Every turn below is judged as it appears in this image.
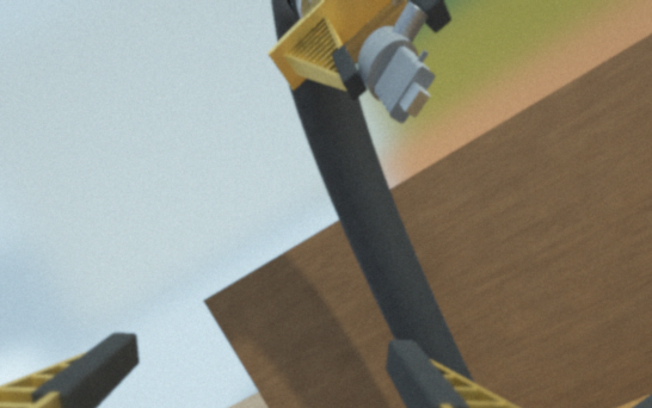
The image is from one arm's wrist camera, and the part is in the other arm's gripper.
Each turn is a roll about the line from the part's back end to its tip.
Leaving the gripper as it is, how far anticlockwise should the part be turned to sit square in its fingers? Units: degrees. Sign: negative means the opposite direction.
-22

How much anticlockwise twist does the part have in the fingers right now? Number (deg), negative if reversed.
22

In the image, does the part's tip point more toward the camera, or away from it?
Toward
